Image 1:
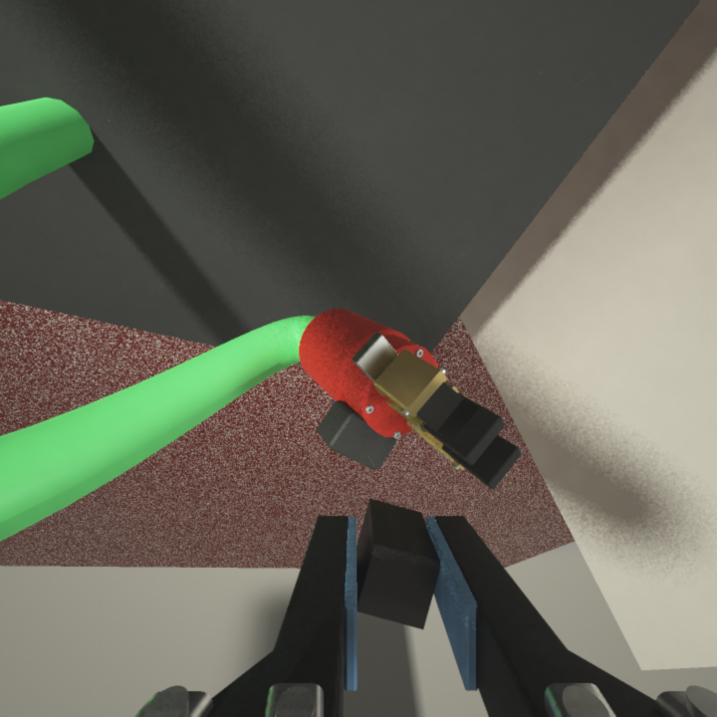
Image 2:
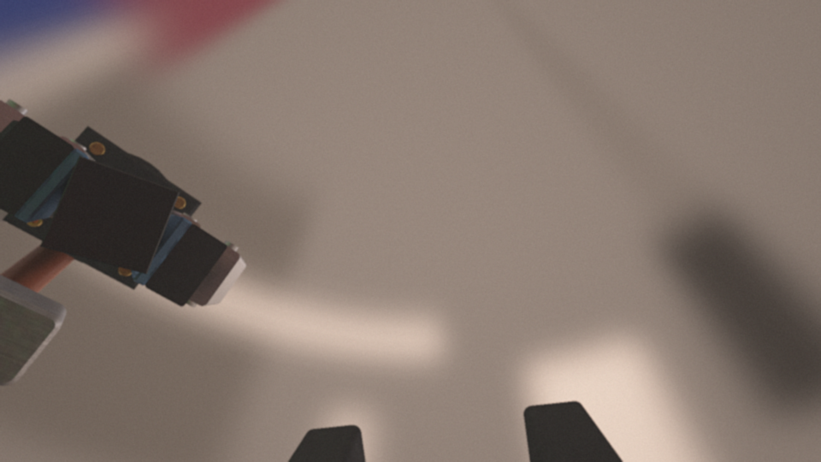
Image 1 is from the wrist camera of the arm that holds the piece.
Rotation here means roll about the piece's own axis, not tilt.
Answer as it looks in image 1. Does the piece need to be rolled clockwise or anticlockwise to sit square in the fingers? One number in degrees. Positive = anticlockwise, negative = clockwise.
+15

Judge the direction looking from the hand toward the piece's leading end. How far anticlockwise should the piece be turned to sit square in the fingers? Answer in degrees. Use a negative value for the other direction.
+15

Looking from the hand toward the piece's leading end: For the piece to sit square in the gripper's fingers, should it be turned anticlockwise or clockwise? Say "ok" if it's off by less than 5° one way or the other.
Anticlockwise
